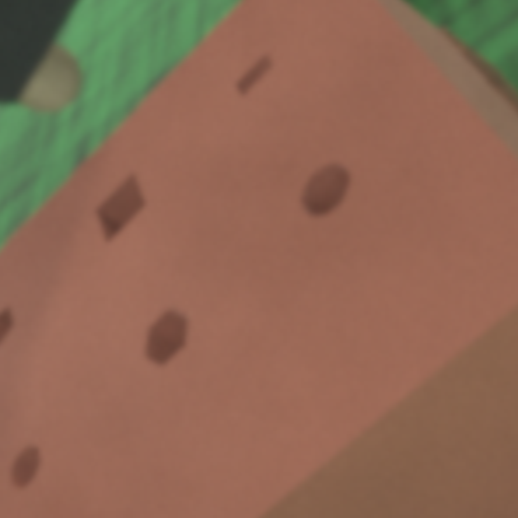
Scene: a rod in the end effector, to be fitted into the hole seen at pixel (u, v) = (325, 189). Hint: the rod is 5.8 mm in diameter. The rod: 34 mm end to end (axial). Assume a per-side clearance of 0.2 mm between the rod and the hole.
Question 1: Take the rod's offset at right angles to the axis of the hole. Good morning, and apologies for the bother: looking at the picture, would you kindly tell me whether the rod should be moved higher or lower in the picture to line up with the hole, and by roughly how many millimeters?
Higher, by 5.8 mm
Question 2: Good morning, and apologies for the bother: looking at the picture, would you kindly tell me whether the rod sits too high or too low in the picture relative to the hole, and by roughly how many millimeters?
Too low, by 5.8 mm
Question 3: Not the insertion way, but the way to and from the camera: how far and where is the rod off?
14.6 mm too close to the camera
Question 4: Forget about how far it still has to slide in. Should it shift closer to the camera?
No
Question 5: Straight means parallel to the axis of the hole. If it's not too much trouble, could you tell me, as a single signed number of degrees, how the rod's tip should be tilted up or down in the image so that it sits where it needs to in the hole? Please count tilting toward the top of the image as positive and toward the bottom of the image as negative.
-8°
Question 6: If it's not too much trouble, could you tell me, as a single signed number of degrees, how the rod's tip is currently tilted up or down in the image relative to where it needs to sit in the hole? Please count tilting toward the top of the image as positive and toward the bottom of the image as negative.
+8°
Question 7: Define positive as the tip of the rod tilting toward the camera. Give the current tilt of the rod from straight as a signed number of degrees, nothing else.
-9
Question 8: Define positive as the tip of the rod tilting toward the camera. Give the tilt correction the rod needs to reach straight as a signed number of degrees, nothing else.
9
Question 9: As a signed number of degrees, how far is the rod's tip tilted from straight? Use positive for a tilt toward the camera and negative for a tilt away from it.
-9°
